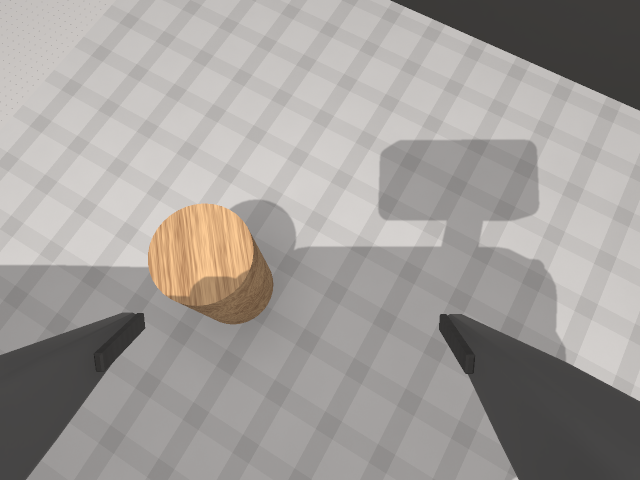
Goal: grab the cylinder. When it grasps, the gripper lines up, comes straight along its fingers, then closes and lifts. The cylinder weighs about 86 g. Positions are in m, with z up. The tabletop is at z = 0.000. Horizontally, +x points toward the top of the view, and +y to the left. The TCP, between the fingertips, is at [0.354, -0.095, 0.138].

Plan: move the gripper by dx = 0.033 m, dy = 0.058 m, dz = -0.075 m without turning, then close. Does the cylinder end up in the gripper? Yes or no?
Yes

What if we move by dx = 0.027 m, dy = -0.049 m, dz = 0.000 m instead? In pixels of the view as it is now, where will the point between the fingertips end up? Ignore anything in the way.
[448, 235]

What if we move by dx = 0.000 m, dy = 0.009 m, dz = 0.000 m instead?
[261, 321]

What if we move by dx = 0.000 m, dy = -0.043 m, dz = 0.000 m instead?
[434, 320]

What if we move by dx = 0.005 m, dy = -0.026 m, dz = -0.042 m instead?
[364, 319]

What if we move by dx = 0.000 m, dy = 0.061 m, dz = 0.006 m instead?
[79, 318]

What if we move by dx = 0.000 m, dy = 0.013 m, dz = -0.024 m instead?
[259, 328]

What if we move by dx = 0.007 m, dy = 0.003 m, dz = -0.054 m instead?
[294, 318]
